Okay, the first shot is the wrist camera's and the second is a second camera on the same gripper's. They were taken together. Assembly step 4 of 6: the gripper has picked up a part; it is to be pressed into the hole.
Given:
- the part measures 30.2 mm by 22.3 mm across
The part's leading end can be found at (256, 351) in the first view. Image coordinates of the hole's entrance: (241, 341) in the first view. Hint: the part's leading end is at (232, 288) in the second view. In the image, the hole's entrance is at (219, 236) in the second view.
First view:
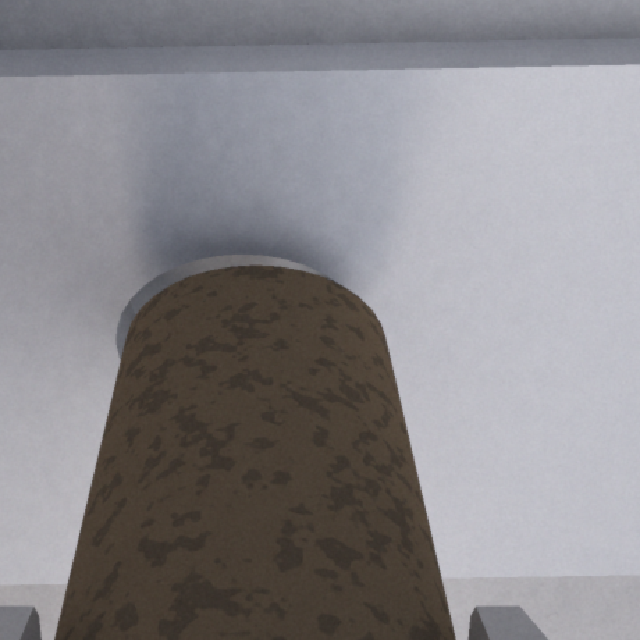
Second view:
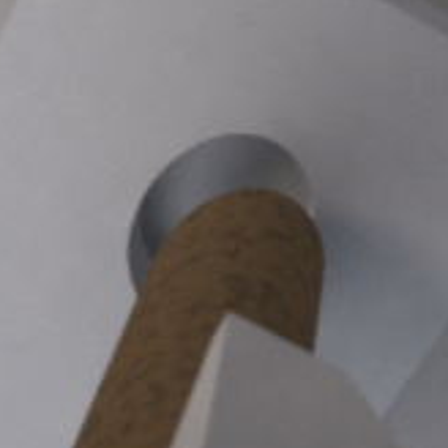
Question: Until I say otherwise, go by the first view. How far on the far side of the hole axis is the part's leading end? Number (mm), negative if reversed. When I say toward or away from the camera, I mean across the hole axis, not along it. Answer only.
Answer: -3.9
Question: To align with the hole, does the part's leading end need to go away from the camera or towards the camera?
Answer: away
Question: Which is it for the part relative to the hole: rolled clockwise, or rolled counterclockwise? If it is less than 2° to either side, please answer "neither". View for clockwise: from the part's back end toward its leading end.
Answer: neither
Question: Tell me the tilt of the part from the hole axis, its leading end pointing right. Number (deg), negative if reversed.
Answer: 0
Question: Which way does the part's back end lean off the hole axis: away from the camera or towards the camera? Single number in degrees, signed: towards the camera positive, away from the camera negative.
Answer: -3
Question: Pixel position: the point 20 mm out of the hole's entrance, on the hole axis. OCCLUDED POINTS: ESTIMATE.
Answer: (239, 430)
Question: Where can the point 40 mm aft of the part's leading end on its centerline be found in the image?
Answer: (255, 621)
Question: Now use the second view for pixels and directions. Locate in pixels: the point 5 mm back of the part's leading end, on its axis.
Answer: (228, 302)
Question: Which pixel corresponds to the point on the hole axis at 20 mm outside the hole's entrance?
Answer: (206, 296)
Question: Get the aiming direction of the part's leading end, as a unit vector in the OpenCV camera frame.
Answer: [0.13, -0.38, 0.92]
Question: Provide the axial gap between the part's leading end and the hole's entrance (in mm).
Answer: 9.6 mm
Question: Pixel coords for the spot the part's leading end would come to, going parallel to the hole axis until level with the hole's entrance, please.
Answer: (236, 259)
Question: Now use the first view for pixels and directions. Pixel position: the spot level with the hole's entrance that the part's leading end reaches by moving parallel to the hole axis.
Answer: (255, 313)
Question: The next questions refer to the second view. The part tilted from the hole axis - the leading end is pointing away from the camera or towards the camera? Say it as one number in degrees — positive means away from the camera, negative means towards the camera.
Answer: 1
